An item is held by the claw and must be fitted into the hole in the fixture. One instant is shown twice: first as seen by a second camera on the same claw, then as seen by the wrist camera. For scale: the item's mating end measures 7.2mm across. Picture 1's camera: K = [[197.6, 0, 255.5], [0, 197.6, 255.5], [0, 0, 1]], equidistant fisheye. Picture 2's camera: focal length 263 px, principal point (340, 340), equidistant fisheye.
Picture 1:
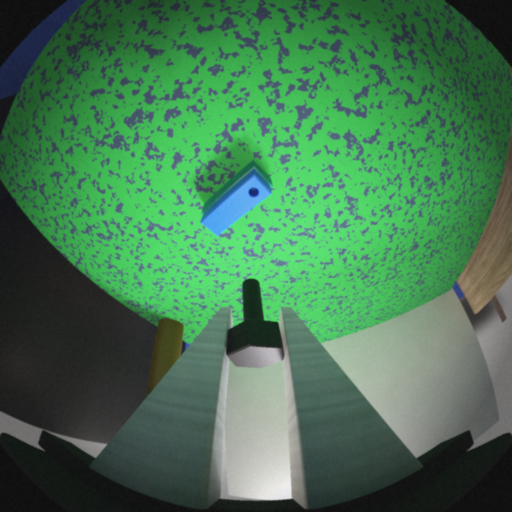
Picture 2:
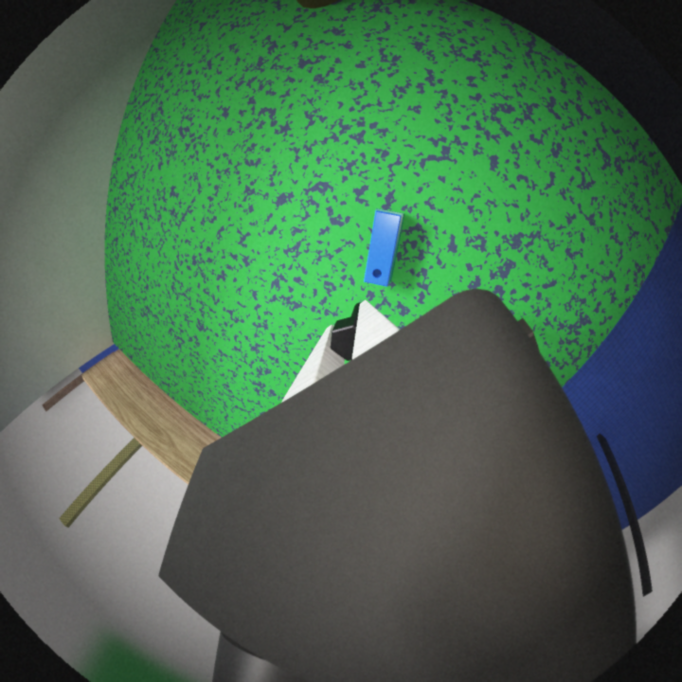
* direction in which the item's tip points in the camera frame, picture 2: [0.21, -0.57, 0.79]
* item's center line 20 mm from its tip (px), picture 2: (354, 328)
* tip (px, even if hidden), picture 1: (250, 283)
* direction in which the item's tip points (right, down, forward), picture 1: [-0.07, -0.60, 0.80]
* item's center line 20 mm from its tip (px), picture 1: (254, 323)
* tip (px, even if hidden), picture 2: (360, 307)
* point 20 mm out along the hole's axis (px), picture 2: (374, 280)
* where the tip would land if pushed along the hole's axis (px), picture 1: (252, 195)
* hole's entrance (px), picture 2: (377, 273)
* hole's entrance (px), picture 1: (253, 192)
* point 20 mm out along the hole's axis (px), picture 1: (253, 204)
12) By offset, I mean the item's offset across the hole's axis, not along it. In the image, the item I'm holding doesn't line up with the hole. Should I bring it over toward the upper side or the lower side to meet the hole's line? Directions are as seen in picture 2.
lower
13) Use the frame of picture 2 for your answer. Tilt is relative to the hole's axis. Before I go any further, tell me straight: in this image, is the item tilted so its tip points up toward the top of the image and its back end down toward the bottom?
Yes
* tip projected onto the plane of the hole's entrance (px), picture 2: (376, 270)
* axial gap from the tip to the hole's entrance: 85 mm
